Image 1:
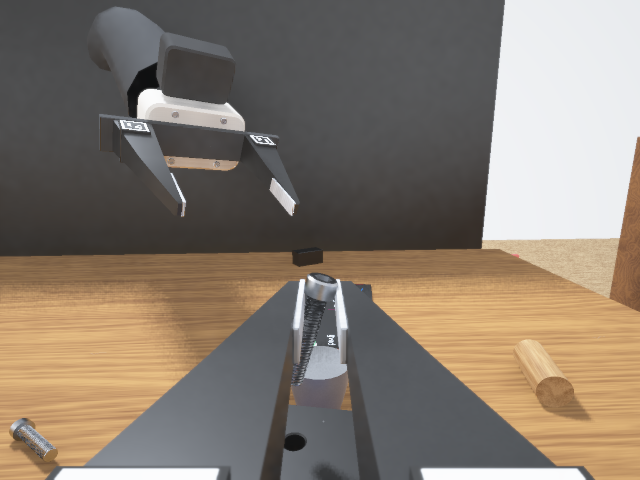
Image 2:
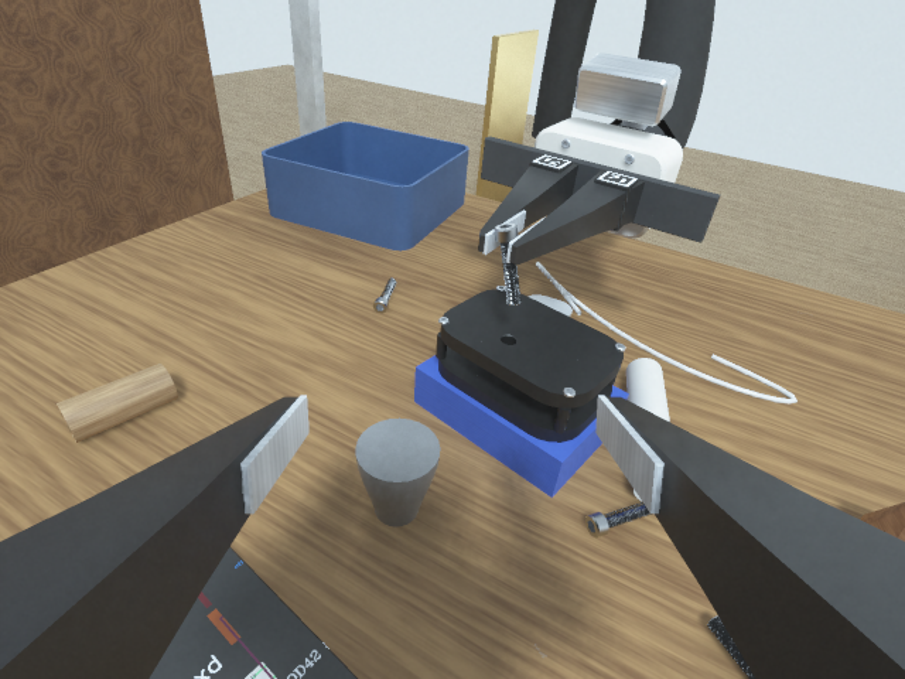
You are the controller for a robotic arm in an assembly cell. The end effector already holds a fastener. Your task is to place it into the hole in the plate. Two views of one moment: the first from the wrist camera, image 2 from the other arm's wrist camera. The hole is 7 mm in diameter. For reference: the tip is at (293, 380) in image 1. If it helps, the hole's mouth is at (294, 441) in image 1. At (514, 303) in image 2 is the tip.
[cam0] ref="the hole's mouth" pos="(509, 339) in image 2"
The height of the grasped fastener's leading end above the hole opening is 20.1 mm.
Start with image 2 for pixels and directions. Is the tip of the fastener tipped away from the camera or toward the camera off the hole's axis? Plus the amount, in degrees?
Toward, 5.7 degrees
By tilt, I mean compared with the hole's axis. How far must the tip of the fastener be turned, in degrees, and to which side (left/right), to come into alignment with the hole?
14.7 degrees, left
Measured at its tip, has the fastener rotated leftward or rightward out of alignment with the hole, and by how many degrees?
Rightward, 14.7°
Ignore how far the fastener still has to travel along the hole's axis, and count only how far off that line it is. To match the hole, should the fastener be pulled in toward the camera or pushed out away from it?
Pushed out
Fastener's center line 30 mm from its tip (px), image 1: (320, 289)
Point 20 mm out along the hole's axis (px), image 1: (293, 383)
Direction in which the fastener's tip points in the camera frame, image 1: [-0.27, 0.94, 0.20]
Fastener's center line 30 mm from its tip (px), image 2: (506, 234)
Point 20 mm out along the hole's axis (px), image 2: (515, 301)
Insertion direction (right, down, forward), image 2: [-0.08, 0.81, 0.59]
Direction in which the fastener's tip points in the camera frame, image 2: [0.16, 0.87, 0.46]
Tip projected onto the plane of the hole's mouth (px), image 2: (507, 341)
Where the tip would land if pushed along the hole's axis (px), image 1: (294, 438)
